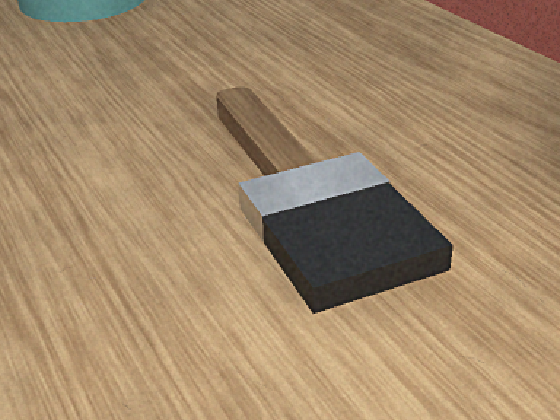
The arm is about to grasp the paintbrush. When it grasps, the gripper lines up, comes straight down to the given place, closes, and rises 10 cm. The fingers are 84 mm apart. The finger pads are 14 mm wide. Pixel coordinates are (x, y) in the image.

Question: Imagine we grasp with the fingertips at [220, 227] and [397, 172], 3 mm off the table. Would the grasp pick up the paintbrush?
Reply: Yes
